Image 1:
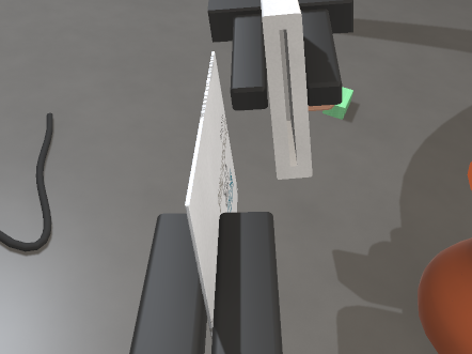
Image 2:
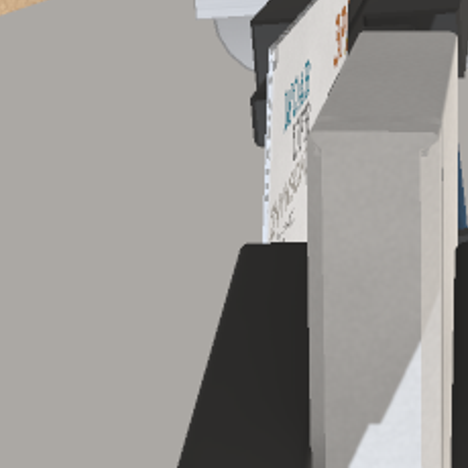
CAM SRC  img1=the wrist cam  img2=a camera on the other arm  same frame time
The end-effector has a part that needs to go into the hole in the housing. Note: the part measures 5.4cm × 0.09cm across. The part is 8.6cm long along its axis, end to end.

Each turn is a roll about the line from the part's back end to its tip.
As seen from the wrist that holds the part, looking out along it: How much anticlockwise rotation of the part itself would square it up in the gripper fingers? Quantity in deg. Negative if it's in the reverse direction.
-6
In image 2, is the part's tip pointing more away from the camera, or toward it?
toward
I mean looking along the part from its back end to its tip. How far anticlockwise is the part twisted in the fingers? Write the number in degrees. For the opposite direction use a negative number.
6
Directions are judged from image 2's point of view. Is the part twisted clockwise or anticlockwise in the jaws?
clockwise
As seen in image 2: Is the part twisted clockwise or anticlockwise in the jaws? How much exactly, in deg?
6° clockwise
